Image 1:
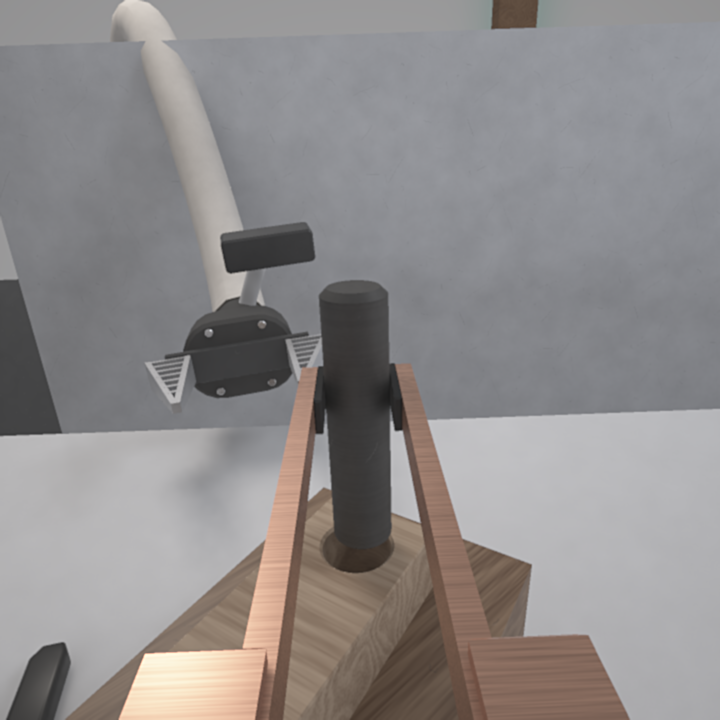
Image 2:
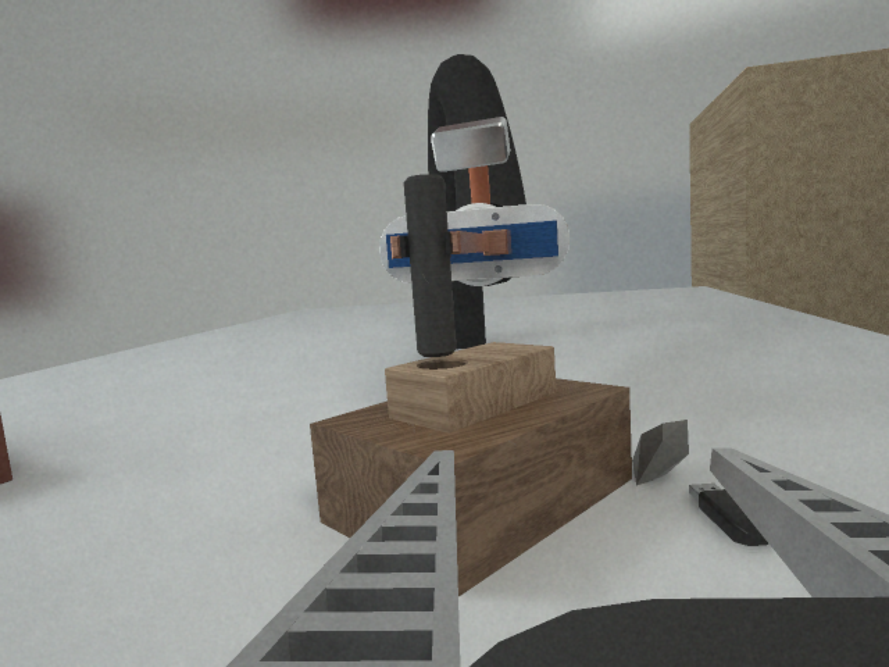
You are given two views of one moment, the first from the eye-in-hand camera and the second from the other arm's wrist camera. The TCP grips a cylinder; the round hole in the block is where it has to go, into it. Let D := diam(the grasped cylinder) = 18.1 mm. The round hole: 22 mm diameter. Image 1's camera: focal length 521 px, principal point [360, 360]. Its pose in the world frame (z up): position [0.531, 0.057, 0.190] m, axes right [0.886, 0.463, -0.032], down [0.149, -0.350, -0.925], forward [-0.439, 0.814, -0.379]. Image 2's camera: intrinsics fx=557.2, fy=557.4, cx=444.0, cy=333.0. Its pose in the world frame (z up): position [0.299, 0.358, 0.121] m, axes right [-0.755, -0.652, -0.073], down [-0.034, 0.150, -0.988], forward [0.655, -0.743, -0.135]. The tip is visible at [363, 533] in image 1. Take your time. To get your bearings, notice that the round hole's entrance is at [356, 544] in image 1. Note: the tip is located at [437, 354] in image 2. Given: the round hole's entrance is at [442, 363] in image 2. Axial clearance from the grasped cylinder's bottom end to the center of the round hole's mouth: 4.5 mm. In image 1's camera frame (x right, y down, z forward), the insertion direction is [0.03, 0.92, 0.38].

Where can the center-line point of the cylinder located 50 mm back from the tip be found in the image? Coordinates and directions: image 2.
[428, 244]
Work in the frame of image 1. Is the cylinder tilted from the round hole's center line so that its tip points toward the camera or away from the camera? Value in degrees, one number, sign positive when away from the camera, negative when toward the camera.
0
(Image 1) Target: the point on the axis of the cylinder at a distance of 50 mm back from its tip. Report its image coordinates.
[357, 389]
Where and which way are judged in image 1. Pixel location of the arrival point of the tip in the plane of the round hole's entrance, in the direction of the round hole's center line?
[363, 544]
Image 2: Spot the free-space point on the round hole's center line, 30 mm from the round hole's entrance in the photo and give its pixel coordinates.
[437, 298]
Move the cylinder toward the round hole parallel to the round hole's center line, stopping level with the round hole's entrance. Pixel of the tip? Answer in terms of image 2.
[437, 363]
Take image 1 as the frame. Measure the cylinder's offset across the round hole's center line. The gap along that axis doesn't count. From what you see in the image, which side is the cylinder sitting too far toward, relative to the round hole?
The right
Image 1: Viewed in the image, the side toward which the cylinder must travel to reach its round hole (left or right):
Left
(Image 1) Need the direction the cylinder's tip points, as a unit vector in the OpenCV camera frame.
[0.03, 0.93, 0.37]
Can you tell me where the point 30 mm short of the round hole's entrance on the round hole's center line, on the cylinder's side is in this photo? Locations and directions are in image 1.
[353, 464]
